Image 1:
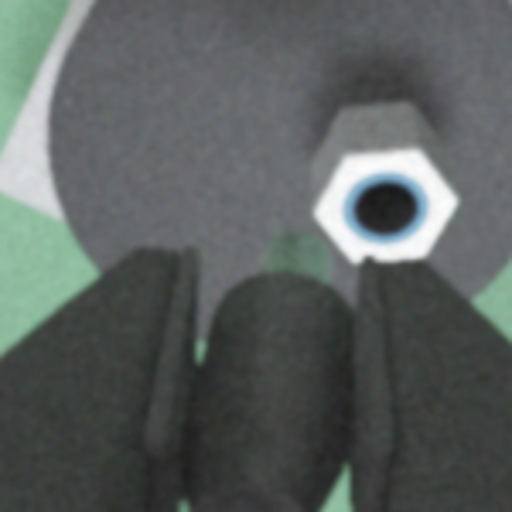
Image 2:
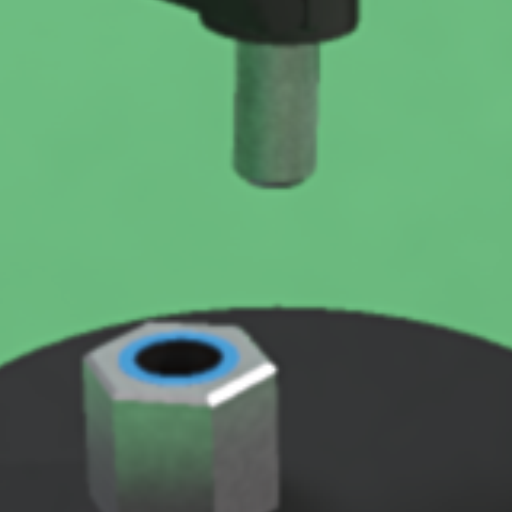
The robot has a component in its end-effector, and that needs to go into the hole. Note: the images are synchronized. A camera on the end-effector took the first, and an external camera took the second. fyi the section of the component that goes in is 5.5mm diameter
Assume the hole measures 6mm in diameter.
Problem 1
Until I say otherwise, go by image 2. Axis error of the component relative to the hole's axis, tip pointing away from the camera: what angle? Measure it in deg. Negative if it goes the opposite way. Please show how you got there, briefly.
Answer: If it were straight, the component would be seen about 67° from end-on
It's seen about 69° from end-on
Its rear end leans 69 - 67 = 2° away from the camera, so its tip points towards the camera
Answer: -2
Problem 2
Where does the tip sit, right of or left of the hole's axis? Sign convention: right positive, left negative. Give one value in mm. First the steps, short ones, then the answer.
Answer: Tip at [273, 179], hole at [178, 358]
Gap along the axis ≈ 11.0 mm
Pushed straight in, it lands at [277, 330]
Its miss has a component of 99.4 px right
Scale that way ≈ 15.04 px/mm
Offset = 99.4 / 15.04 = 6.6 mm
Answer: 6.6
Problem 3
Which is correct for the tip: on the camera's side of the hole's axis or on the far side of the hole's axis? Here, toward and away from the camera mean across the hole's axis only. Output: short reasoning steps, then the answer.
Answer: Image 2: tip at [273, 179], hole at [178, 358]
Image 1: tip at [298, 255], hole at [386, 208]
Let g be the gap along the axis, d the offset away from image 2's camera, and s the offset to the right in image 2
s ≈ 6.6 mm
In image 2 it looks 11.6 mm out along the axis: 0.9 g + 0.44 d - 0.01 s = 11.6
In image 1 it looks -7.2 mm across the axis (right is positive): -0.78 d - 0.63 s = -7.2
Solving: g = 11.1 mm, d = 3.9 mm
Answer: Far side
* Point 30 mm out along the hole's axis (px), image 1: [407, 416]
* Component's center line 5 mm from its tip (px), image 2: [276, 107]
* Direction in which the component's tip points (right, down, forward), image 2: [-0.01, 0.94, 0.34]
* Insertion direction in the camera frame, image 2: [0.04, 0.92, 0.38]
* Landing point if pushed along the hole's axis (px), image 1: [300, 192]
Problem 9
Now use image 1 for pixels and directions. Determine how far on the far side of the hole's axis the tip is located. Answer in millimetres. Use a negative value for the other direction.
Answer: -2.1
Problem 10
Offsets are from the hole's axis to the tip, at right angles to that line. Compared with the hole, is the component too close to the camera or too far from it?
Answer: Too close
